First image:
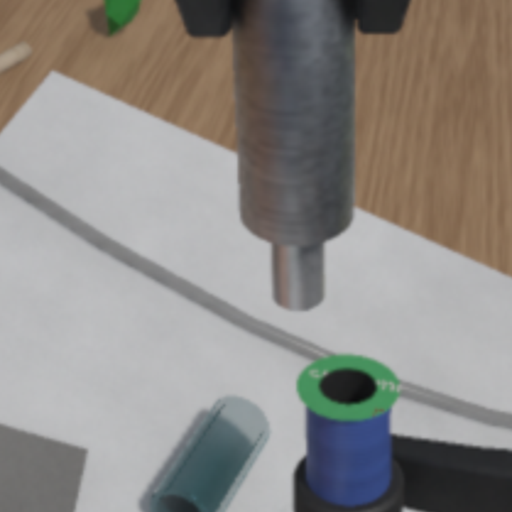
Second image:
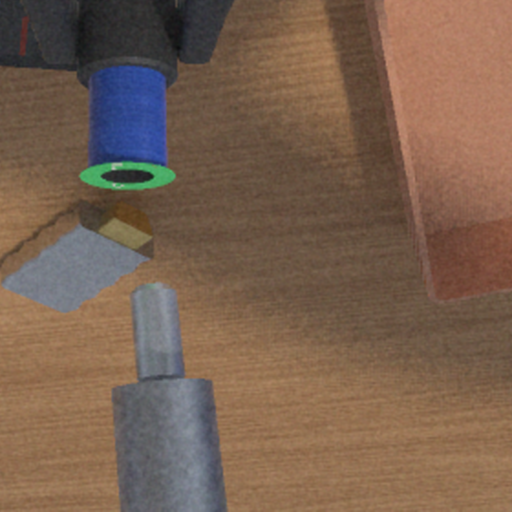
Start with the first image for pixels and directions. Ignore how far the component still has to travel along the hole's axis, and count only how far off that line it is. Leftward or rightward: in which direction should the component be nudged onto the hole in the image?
Rightward

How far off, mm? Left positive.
5.1 mm

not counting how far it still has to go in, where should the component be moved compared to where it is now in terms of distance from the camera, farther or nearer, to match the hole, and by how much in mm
farther, 1.5 mm

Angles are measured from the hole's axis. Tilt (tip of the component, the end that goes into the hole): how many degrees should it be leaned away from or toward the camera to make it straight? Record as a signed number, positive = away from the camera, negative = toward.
-5°
